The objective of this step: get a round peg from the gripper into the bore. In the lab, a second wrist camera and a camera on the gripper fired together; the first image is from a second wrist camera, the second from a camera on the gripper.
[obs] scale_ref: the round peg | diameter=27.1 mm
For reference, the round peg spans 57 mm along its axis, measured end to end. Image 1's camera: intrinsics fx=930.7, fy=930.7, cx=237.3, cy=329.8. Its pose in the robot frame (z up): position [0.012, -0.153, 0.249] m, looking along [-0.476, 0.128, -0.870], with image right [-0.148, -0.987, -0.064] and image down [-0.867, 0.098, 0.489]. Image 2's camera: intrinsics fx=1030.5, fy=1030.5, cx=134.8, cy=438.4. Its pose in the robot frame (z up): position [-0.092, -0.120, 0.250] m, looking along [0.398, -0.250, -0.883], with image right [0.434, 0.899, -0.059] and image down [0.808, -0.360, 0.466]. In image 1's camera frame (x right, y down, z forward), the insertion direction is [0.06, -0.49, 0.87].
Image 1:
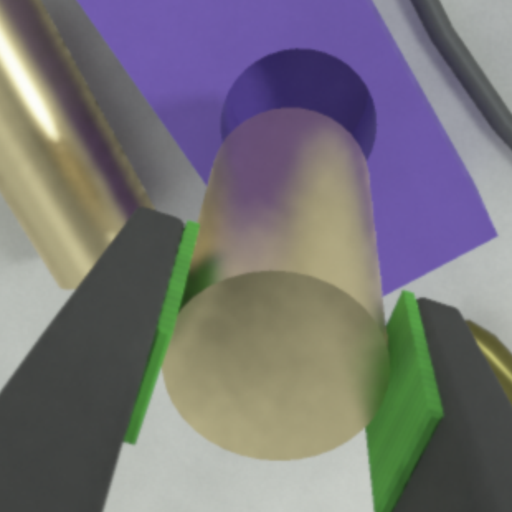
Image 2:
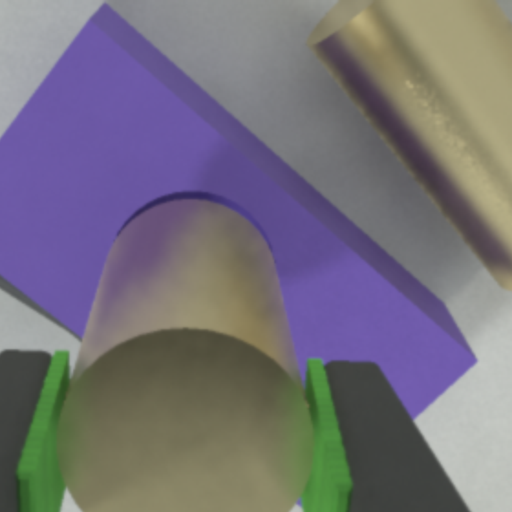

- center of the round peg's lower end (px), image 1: (289, 185)
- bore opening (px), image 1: (298, 127)
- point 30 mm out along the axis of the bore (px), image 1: (296, 184)
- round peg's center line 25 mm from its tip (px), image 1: (284, 250)
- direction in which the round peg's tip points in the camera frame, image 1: [0.08, -0.52, 0.85]
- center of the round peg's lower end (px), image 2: (189, 286)
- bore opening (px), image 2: (190, 274)
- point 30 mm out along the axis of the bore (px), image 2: (188, 340)
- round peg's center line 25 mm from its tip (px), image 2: (187, 342)
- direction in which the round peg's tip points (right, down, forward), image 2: [0.06, -0.43, 0.90]
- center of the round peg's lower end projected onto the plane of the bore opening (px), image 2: (190, 249)
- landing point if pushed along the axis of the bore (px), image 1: (291, 149)

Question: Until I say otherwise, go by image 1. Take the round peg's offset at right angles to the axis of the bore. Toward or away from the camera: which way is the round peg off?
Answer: Away from the camera

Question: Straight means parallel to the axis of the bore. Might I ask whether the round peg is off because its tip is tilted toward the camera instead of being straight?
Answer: Yes

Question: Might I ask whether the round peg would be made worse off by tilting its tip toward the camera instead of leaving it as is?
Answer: Yes

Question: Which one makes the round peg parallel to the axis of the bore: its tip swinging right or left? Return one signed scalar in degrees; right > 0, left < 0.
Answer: -1

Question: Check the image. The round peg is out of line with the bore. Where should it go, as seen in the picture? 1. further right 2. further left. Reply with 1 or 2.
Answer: 1

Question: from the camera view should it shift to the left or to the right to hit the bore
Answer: to the right
